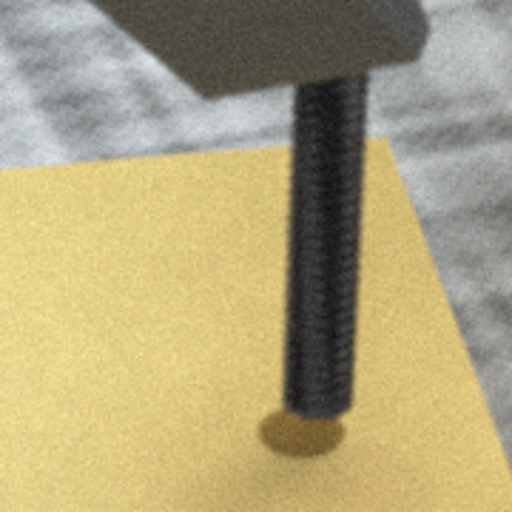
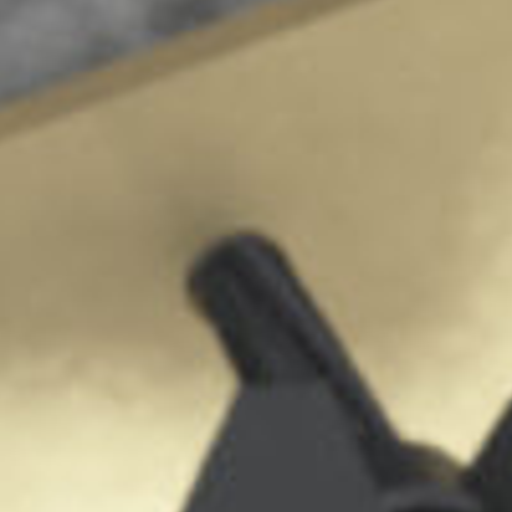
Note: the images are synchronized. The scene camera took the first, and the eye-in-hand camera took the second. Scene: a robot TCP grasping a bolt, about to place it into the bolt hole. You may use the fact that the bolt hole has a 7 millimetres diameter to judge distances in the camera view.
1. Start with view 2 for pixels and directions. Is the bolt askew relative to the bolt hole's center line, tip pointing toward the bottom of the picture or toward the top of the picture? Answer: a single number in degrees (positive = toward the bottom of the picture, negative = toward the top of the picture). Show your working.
Tip at (241, 278)
10 mm back along its center line: (273, 335)
If it were straight, that would be at (289, 336)
The difference has a component of 0.0 px toward the top of the picture
At about 15.79 px/mm, that's 0.0 / 15.79 = 0.0 mm
Its rear end leans asin(0.0 / 10) = 0° that way
Answer: 0

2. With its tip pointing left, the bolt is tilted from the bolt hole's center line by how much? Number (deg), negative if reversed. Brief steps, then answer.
Tip at (241, 278)
10 mm back along its center line: (273, 335)
If it were straight, that would be at (289, 336)
The difference has a component of 15.8 px left
At about 16.86 px/mm, that's 15.8 / 16.86 = 0.9 mm
Its rear end leans asin(0.9 / 10) = 5° that way, so its tip points right
Answer: -5

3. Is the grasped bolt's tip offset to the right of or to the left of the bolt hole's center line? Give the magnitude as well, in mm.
0.7 mm left

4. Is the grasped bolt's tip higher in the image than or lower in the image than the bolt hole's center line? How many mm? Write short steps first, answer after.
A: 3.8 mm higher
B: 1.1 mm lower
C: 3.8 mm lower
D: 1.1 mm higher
Tip at (241, 278), bolt hole at (237, 280)
Gap along the axis ≈ 2.5 mm
Pushed straight in, it lands at (230, 265)
Its miss has a component of 15.6 px toward the top of the picture
Scale that way ≈ 14.49 px/mm
Offset = 15.6 / 14.49 = 1.1 mm
Answer: D
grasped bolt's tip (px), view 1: (317, 403)
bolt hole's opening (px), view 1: (301, 431)
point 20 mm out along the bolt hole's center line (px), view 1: (304, 218)
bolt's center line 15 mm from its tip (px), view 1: (324, 235)
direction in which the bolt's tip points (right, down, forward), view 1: [-0.04, 0.87, 0.49]
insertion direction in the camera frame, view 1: [-0.02, 0.83, 0.56]
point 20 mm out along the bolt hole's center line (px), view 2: (338, 404)
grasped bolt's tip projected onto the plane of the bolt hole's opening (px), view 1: (316, 429)
